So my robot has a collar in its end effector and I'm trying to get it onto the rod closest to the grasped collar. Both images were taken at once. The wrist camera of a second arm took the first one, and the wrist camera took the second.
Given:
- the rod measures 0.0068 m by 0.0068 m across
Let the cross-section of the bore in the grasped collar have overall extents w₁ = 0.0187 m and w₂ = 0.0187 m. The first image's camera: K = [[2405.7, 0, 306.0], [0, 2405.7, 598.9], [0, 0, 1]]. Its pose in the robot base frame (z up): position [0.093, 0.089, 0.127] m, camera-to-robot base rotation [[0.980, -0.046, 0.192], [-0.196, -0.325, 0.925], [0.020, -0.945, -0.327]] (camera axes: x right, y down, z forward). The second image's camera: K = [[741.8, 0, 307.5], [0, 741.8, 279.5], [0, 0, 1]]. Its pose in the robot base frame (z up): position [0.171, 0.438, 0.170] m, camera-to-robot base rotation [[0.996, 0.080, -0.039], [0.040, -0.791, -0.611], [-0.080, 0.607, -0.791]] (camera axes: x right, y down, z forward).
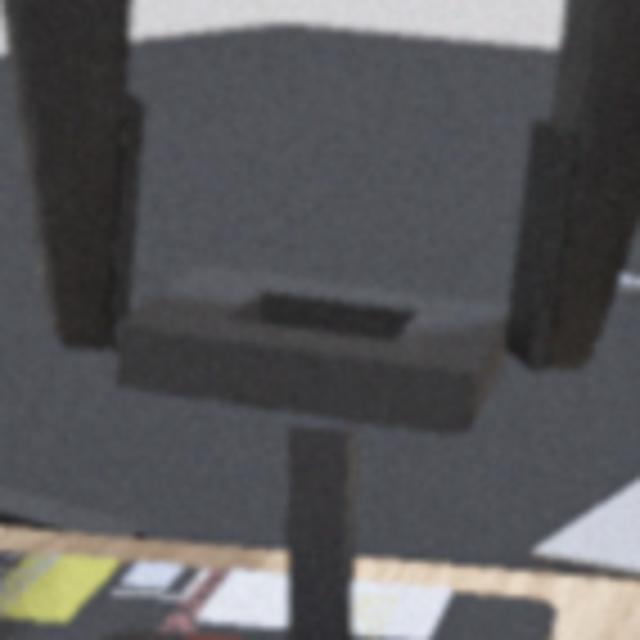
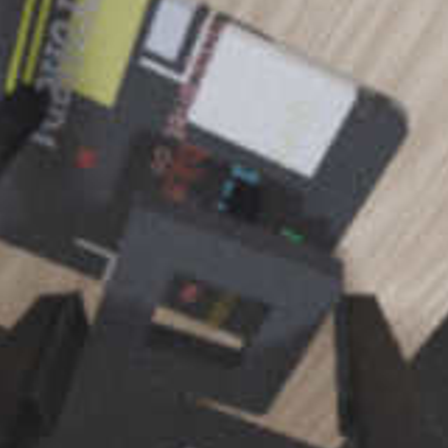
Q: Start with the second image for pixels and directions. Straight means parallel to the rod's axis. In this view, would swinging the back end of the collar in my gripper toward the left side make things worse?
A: No
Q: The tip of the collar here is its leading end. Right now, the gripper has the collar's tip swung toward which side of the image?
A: Left
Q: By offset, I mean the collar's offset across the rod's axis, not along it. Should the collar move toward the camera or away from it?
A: toward
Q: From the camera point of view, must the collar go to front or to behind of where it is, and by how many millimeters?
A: To front, 2 mm
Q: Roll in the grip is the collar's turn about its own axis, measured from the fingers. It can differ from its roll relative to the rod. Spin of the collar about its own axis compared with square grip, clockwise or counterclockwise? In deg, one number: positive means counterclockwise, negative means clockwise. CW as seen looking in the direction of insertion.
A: -24
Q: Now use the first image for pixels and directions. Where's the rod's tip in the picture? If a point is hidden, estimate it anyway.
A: (324, 420)
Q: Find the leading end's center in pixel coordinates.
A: (319, 375)
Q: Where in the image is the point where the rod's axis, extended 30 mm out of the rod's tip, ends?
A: (330, 157)
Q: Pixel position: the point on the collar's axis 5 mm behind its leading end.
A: (323, 332)
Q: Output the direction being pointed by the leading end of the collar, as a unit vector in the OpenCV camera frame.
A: [-0.10, 0.94, 0.31]
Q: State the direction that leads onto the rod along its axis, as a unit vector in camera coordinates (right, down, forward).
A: [-0.02, 0.94, 0.33]
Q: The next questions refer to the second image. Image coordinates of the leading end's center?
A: (211, 300)
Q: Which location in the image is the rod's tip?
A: (221, 275)
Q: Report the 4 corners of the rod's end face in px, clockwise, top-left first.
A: (212, 255), (244, 269), (231, 293), (199, 280)
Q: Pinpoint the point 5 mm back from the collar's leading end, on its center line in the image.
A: (208, 317)
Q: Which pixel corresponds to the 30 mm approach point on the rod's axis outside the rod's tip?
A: (190, 386)
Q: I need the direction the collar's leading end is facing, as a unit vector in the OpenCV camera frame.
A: [0.00, -0.61, 0.79]
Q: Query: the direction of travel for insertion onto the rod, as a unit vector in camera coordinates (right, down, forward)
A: [0.08, -0.61, 0.79]
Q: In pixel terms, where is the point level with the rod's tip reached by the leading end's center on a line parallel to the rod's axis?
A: (216, 282)
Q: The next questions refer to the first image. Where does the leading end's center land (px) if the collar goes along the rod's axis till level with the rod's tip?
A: (318, 424)
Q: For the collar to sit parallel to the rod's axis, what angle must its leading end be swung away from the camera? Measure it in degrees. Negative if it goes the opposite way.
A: 1
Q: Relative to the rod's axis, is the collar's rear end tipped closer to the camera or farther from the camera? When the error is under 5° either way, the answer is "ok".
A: ok
